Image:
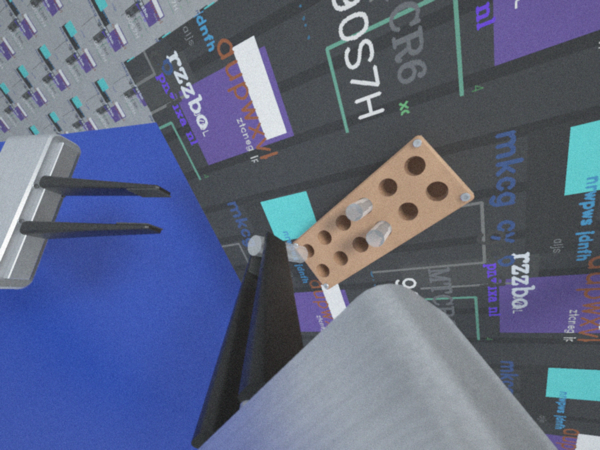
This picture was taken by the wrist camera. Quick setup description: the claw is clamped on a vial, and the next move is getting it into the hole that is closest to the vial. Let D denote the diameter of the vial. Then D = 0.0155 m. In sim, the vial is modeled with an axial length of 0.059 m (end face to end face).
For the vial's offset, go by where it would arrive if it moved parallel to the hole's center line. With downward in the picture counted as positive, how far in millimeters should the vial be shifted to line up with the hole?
-3.4 mm

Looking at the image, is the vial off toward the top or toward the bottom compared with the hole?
It's off toward the bottom of the image.

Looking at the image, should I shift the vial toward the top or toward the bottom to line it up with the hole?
Shift it toward the top of the image.

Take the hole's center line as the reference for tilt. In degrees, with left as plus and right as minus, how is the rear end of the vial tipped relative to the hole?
+12°

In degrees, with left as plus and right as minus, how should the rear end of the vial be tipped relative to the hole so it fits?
-12°

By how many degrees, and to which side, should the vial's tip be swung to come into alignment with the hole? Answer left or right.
12 degrees, left

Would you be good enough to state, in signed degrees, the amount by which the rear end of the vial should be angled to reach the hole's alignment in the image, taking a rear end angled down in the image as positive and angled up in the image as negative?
+24°

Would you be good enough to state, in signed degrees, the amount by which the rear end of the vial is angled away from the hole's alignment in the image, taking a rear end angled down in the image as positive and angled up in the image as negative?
-24°

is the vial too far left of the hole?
yes
